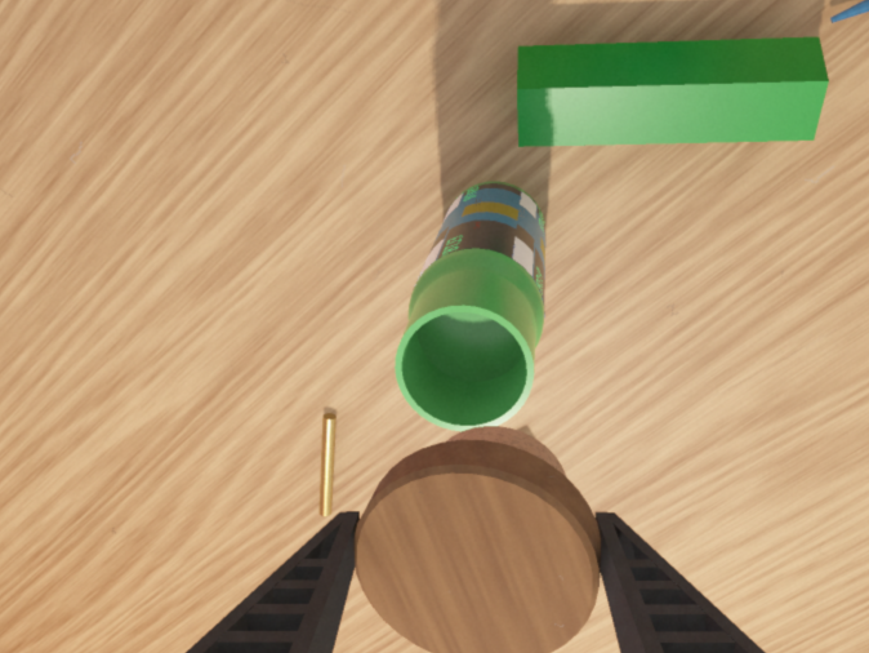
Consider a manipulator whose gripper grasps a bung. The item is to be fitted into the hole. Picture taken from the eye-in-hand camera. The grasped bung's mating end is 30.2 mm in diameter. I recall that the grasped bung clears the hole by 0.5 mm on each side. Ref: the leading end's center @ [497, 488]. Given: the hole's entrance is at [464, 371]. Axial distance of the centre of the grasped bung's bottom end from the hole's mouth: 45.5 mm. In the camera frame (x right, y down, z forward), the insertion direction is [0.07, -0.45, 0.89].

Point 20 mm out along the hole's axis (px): [455, 409]
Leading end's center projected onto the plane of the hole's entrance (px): [508, 385]
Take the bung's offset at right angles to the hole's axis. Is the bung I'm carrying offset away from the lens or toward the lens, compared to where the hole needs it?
It's offset away from the lens.
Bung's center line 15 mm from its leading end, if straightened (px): [492, 535]
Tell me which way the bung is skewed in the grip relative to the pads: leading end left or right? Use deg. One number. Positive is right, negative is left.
+10.2
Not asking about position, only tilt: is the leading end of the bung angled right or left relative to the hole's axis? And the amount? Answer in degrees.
5.8° right
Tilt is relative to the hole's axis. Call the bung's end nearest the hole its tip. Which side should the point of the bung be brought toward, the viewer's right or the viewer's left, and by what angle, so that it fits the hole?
The viewer's left, 5.8°
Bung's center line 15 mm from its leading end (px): [484, 534]
